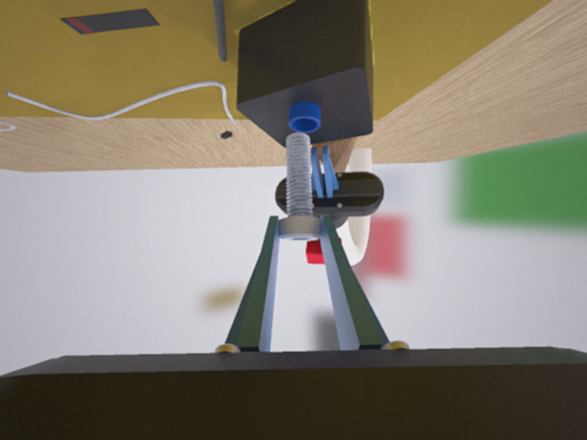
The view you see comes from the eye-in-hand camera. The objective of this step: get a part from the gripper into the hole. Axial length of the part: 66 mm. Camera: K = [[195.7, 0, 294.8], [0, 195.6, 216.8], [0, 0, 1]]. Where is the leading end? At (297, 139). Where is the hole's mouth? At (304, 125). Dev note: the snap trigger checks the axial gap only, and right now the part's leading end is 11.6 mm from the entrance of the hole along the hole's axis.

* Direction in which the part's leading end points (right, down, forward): [-0.02, -0.98, 0.21]
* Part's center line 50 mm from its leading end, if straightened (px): (296, 215)
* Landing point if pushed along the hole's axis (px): (298, 122)

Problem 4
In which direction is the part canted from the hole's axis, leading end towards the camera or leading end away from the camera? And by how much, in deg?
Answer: Away, 9 deg

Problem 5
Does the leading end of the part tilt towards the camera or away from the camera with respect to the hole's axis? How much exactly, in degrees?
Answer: Away, 9 deg
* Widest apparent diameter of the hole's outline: 26 px
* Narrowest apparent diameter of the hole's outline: 13 px

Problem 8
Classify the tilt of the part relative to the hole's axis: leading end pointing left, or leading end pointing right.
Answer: Left

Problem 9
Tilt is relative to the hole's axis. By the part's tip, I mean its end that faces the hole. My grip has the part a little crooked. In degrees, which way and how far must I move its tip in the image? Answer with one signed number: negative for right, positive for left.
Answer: -2°
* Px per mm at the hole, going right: 1.5
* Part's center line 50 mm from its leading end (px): (299, 213)
